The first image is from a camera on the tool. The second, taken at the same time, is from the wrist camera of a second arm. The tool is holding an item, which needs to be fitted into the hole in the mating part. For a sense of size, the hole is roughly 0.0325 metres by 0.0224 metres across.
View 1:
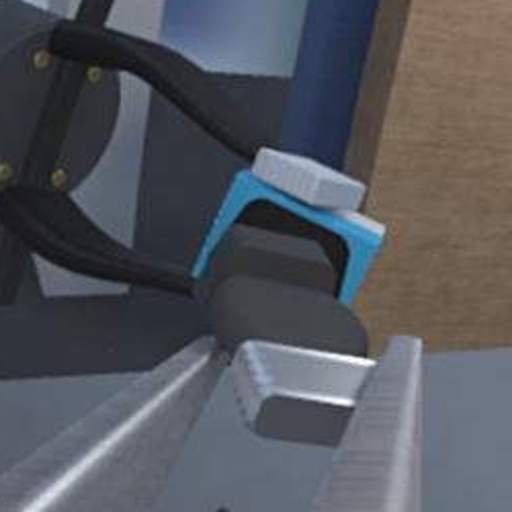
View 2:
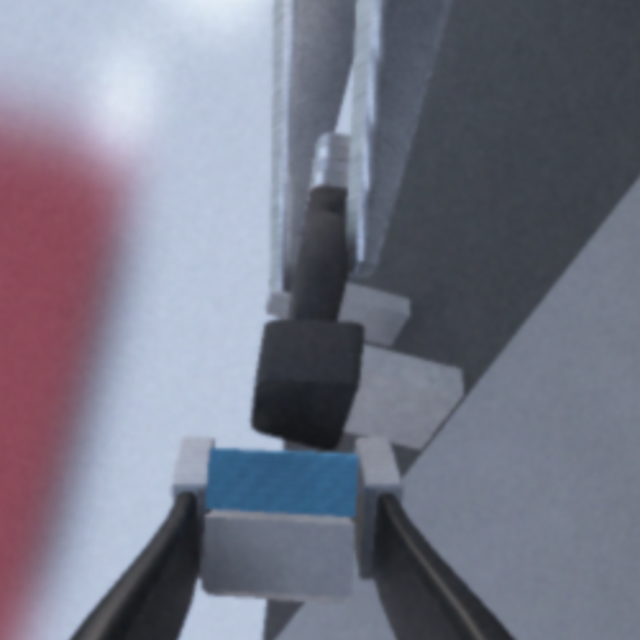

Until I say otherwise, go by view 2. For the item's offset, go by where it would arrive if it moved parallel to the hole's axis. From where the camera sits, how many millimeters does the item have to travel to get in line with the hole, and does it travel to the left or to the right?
2 mm, to the left
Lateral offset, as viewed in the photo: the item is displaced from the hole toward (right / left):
Right
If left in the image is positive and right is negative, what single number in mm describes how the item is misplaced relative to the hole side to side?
-2 mm
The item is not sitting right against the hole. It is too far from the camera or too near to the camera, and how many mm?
Too near to the camera, by 3 mm.
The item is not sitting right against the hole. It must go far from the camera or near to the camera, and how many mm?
Far from the camera, by 3 mm.
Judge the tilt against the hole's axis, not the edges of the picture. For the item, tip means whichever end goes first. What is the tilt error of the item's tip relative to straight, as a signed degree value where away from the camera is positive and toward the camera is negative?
-25°
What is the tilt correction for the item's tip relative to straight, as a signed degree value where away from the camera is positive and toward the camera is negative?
+25°
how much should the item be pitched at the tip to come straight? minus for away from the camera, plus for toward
-25°
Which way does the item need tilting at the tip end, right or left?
Right
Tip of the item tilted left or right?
Left
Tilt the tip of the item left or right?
Right
